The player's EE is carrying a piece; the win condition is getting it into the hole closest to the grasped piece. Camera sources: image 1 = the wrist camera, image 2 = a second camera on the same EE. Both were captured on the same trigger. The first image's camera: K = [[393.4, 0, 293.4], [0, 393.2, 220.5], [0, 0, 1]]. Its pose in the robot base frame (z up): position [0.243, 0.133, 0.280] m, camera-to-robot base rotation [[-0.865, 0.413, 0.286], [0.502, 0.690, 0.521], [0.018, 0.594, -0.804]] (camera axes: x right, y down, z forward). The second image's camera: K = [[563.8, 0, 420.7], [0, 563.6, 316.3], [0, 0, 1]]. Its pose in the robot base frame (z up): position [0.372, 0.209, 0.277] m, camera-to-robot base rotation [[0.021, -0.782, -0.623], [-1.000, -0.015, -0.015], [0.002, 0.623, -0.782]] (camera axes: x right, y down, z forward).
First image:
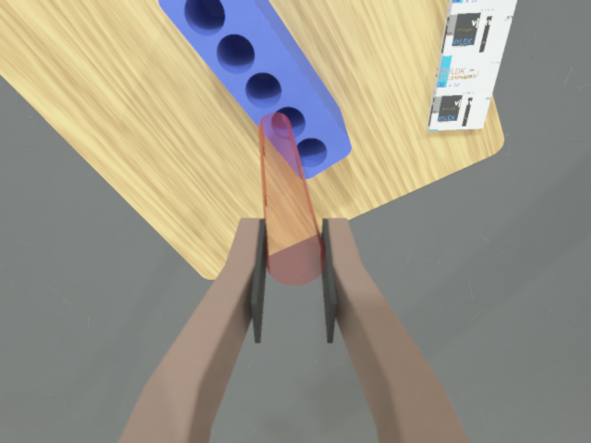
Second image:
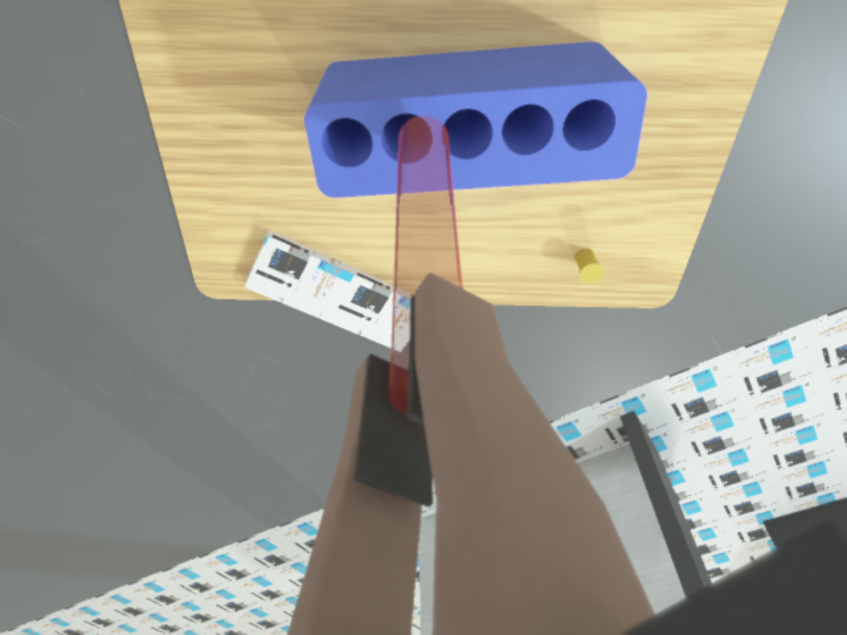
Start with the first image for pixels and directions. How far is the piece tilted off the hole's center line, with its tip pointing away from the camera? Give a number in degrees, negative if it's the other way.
4
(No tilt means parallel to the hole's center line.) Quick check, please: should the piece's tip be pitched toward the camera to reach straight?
Yes
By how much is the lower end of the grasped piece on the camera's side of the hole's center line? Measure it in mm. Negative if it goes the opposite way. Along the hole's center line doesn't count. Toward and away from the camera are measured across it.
2.6
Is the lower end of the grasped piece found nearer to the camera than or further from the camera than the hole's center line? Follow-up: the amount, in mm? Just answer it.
2.6 mm nearer
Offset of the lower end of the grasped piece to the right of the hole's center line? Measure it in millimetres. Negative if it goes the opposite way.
-7.7
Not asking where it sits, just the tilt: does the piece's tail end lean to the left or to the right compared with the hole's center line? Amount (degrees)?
4° right
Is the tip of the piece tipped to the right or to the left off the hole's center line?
Left
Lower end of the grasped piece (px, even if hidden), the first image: [274, 127]
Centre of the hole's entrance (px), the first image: [288, 123]
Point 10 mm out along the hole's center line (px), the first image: [288, 130]
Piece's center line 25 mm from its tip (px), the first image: [277, 144]
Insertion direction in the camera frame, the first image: [-0.02, -0.59, 0.80]
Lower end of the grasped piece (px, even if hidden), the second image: [423, 138]
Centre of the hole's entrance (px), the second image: [406, 139]
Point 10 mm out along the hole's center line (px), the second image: [406, 148]
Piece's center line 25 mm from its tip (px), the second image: [424, 173]
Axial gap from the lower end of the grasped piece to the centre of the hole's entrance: 12.8 mm
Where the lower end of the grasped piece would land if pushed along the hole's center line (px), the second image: [423, 126]
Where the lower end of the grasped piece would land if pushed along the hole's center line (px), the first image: [275, 118]
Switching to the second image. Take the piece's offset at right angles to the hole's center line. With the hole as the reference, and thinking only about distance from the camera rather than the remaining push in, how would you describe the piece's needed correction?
Further from the camera
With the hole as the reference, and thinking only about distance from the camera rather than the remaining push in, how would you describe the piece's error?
Closer to the camera than the target
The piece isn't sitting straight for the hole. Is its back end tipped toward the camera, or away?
Away
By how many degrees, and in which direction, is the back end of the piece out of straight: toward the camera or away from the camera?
6°, away from the camera
